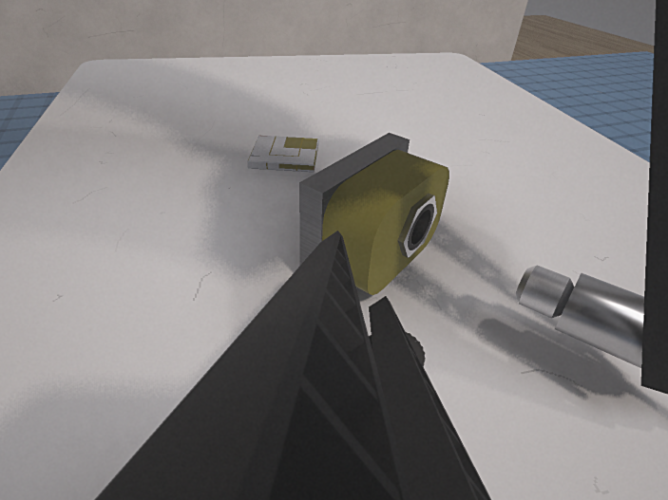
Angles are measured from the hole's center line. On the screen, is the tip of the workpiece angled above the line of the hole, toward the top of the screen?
No
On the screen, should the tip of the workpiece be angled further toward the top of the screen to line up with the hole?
Yes
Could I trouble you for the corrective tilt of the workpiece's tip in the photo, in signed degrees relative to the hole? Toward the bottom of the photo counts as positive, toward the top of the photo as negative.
-2°
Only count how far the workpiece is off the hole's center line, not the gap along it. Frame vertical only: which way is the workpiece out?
Toward the bottom
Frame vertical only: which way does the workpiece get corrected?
Toward the top
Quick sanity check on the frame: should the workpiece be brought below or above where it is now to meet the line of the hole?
Above
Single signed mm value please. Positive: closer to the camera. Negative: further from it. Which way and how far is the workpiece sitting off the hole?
4.9
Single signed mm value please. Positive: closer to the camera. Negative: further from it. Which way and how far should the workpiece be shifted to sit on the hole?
-4.9
